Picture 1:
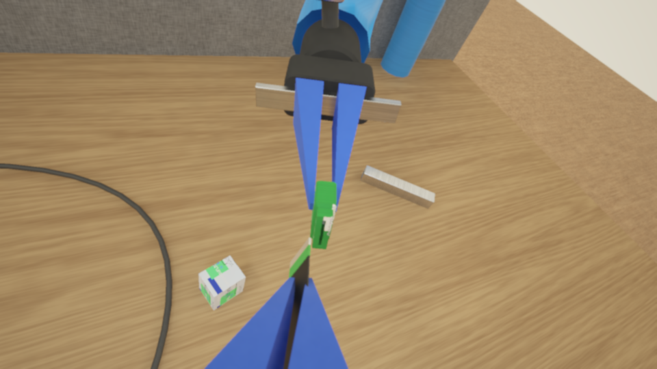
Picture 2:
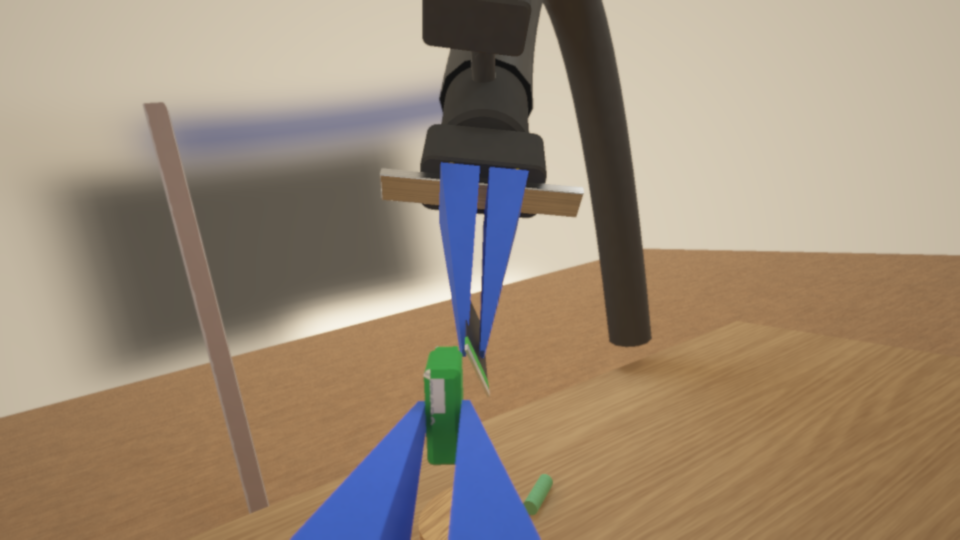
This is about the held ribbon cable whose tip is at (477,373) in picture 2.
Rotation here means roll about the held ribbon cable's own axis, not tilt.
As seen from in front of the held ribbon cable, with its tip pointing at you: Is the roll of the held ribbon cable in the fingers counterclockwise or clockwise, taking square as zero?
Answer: Counterclockwise
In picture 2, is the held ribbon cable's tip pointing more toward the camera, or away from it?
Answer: Toward
